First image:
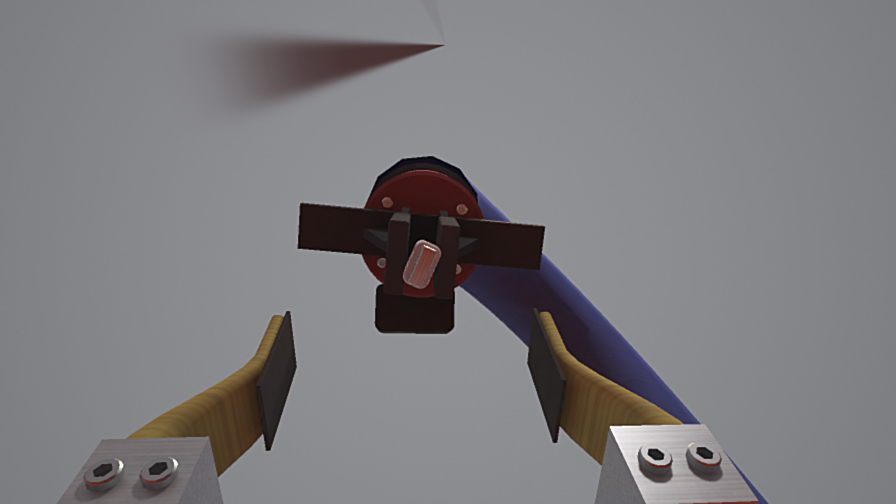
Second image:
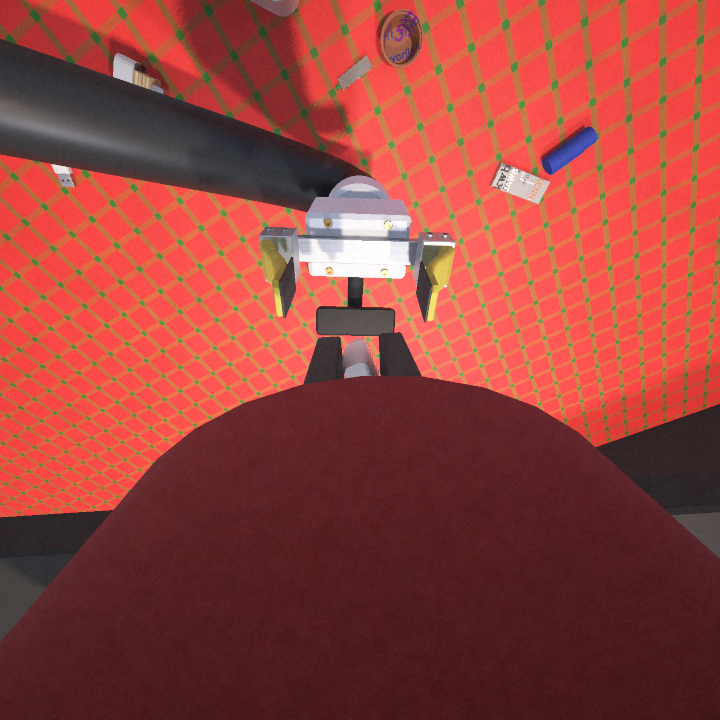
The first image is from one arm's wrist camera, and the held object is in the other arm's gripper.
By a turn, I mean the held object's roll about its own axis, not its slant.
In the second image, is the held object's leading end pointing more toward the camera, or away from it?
away
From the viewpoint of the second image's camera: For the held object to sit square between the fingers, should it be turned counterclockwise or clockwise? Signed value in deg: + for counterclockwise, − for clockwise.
-19
